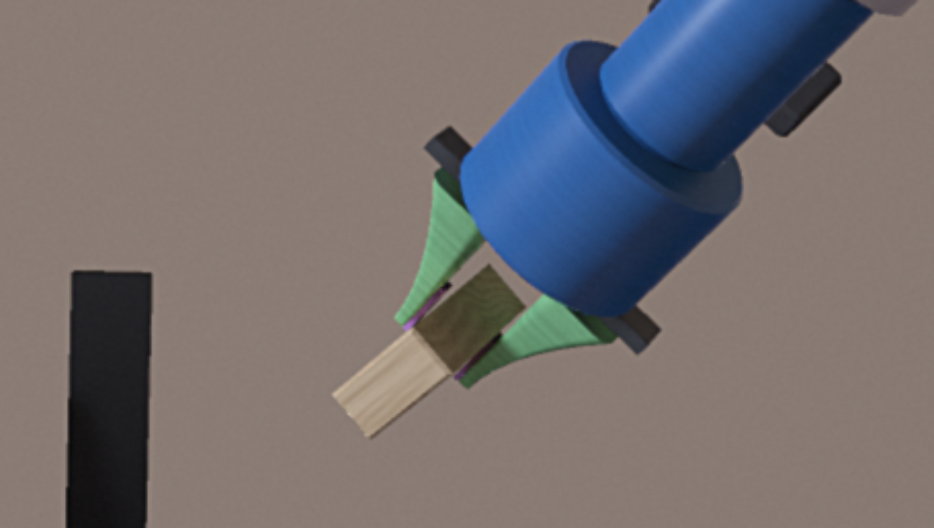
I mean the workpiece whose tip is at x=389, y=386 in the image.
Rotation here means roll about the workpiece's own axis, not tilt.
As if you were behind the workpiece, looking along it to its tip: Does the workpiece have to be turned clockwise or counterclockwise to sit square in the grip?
clockwise
